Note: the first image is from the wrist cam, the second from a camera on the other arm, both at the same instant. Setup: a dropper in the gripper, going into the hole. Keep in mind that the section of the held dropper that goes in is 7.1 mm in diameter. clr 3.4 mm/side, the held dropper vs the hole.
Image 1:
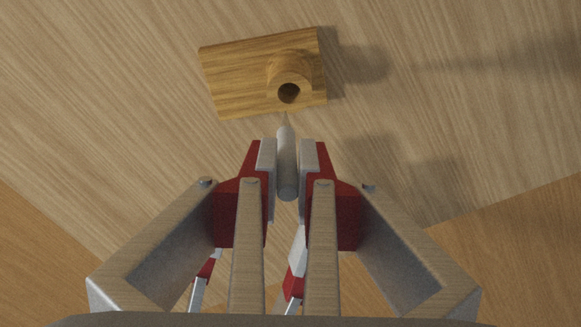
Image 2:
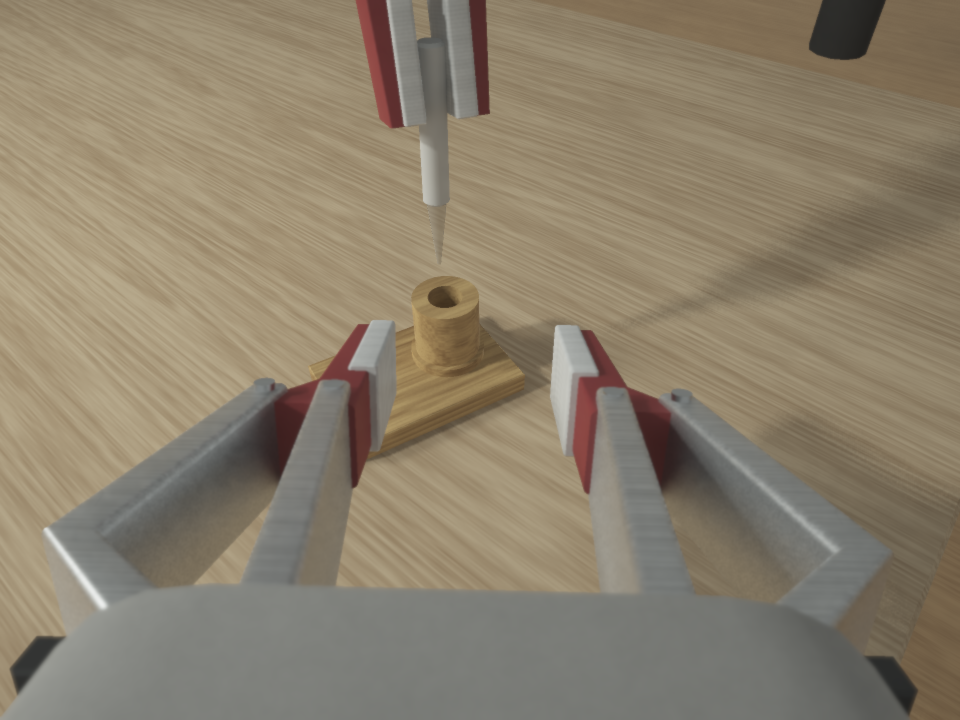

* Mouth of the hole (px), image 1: (289, 93)
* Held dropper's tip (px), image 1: (285, 111)
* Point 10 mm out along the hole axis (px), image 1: (289, 101)
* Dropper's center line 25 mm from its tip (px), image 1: (285, 133)
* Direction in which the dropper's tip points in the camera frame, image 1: [-0.03, -0.53, 0.85]
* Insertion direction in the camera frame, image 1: [0.01, -0.60, 0.80]
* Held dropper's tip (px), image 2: (439, 263)
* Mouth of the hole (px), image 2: (445, 296)
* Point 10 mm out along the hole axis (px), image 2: (444, 276)
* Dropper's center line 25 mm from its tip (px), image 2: (436, 202)
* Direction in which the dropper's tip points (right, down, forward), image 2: [0.00, 0.77, 0.64]
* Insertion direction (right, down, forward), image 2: [0.01, 0.71, 0.70]
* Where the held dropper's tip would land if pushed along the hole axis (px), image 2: (441, 300)
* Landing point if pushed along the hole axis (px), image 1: (285, 96)
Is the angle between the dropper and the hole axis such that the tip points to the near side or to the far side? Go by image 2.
Near side
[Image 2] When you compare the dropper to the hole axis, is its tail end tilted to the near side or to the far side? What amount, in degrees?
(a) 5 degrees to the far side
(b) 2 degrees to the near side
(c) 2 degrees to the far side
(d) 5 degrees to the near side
a
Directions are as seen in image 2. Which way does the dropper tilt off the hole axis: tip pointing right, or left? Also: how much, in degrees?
1 degree left
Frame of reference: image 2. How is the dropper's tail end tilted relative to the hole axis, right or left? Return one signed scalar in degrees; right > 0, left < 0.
1
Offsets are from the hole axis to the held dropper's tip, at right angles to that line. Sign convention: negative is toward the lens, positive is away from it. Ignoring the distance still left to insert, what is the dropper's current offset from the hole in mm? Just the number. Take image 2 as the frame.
-2
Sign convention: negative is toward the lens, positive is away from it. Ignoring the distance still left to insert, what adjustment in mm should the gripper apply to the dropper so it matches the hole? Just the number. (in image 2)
2
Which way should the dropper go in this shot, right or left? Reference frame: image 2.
It should go right.
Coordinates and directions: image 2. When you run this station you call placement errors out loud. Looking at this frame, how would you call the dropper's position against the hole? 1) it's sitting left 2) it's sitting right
1
